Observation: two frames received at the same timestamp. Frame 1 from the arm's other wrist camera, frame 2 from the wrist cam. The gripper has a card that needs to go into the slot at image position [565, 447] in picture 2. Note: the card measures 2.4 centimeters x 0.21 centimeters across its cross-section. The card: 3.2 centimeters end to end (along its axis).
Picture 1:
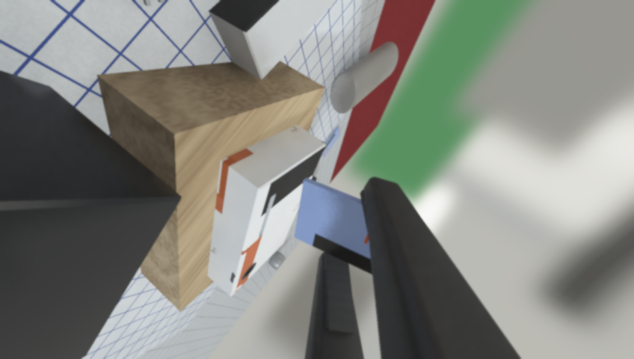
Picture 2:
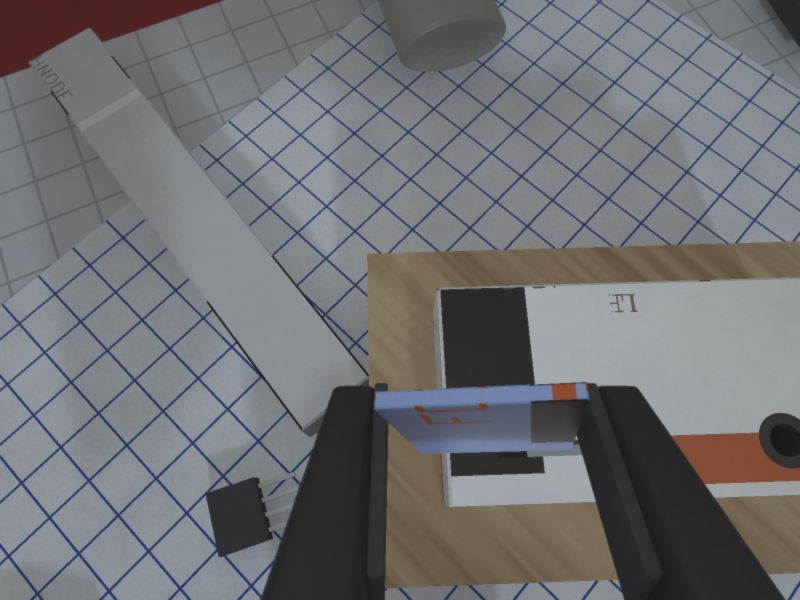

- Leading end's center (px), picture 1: [299, 209]
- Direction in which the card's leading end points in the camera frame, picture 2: [0.20, 0.41, 0.89]
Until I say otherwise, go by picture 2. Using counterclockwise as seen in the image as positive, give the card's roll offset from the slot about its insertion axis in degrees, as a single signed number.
-1.9
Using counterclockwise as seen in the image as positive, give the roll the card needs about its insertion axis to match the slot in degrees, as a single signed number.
1.9
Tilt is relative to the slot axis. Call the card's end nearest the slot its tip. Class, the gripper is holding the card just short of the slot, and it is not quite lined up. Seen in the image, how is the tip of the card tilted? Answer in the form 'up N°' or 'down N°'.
down 5.1°
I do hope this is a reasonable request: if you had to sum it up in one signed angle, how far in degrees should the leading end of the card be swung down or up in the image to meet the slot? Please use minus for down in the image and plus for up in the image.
+5.1°
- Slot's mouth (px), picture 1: [266, 217]
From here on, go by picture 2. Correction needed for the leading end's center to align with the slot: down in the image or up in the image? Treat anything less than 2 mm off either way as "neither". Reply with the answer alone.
neither
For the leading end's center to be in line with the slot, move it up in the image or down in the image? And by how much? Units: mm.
1 mm up
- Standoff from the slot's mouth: 10 mm
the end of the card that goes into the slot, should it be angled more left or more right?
left
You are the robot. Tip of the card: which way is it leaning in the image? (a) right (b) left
a
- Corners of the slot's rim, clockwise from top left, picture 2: [496, 441], [632, 437], [634, 453], [497, 457]
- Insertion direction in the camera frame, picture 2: [0.00, 0.33, 0.94]
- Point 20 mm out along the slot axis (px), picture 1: [309, 251]
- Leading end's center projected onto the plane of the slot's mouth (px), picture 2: [484, 450]
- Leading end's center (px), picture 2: [494, 445]
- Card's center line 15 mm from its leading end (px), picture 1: [342, 228]
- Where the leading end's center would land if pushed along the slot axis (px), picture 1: [274, 191]
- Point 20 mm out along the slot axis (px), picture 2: [602, 436]
